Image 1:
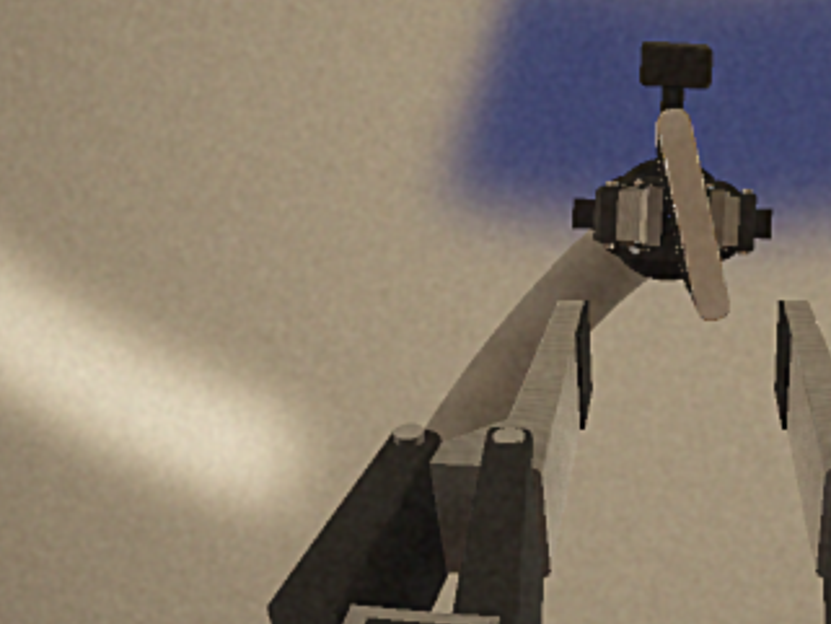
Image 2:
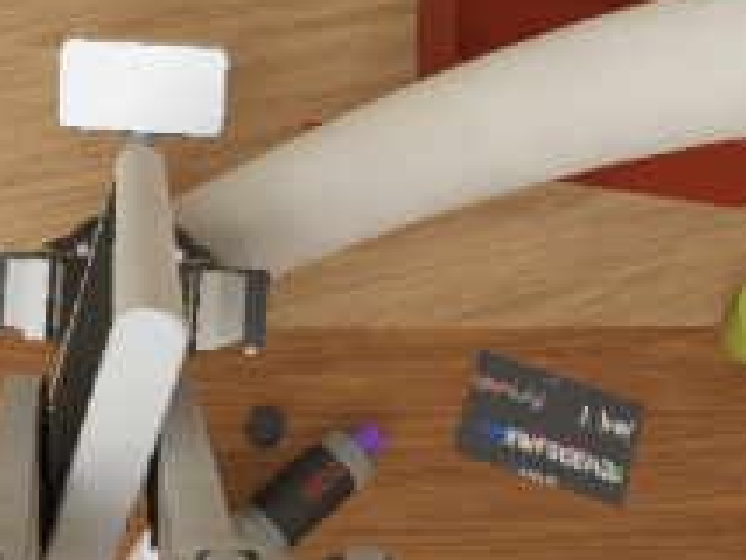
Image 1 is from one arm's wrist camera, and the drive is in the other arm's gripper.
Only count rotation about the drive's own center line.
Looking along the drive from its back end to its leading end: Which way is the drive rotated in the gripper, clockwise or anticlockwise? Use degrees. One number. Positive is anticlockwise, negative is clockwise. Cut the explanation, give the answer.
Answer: -15
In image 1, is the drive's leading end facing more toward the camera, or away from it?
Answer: Toward
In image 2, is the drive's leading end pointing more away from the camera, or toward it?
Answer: Away
